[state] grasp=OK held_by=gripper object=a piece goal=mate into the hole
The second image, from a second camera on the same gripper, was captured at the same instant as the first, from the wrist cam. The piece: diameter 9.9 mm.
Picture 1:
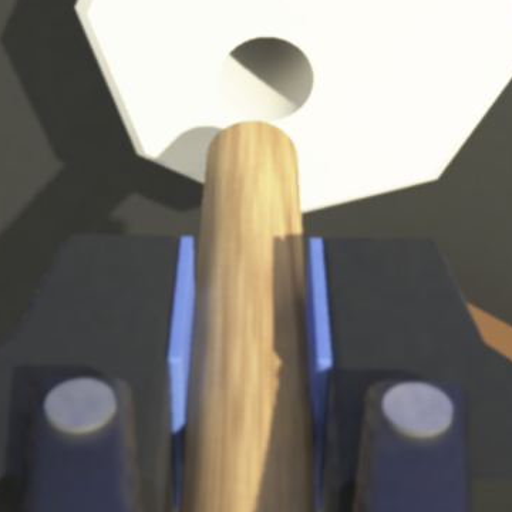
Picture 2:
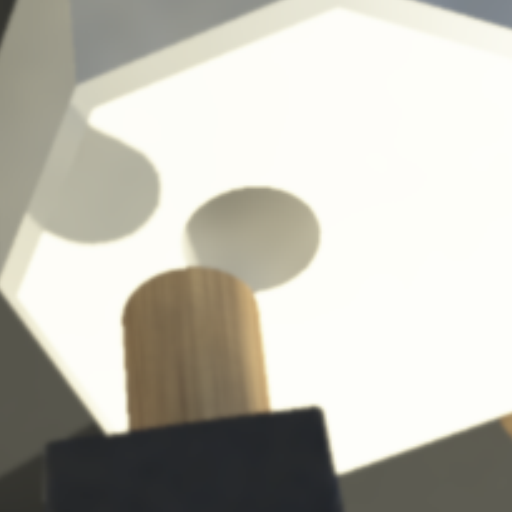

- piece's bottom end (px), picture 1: (252,160)
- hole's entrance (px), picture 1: (266,79)
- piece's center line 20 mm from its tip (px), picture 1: (250,276)
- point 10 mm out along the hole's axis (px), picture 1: (267,123)
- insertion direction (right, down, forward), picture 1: [0.00, -0.56, 0.83]
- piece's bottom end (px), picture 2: (190,318)
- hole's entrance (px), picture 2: (251,241)
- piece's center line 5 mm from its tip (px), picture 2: (195,368)
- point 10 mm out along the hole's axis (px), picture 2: (266,335)
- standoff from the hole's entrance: 8.8 mm
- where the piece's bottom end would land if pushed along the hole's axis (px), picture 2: (180,235)
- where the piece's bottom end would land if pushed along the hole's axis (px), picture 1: (252,120)

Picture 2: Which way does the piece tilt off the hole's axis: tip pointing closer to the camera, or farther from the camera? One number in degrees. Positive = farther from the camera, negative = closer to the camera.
0

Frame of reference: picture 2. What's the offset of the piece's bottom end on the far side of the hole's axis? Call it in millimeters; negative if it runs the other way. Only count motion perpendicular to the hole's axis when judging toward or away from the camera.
-1.5

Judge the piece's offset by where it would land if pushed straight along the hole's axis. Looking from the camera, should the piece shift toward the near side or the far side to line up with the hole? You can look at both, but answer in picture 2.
Far side

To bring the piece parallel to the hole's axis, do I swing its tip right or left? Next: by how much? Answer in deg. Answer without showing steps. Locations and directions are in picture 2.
1° left

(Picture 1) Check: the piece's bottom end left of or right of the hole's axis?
left

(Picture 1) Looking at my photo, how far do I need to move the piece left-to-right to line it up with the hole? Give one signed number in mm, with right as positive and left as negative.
+1.6 mm

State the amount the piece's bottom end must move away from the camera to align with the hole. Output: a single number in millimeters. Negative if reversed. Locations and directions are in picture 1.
-5.1

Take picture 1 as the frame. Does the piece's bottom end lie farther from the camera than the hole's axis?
yes
